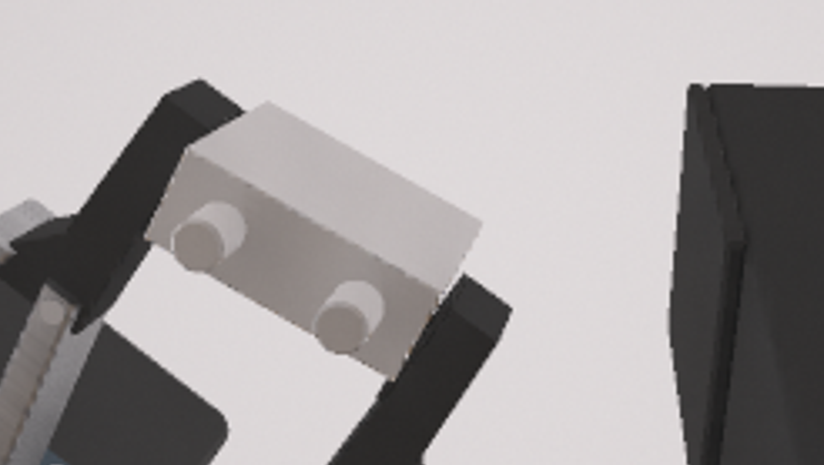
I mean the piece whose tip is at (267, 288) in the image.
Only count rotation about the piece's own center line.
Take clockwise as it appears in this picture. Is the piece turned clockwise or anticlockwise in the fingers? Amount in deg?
7° anticlockwise
